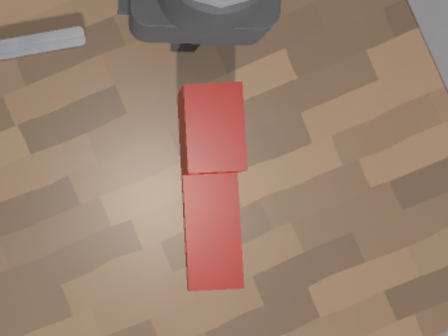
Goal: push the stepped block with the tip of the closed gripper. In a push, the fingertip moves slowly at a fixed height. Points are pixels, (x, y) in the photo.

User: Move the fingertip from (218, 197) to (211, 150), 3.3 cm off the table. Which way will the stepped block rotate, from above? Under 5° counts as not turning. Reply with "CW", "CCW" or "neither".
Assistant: neither
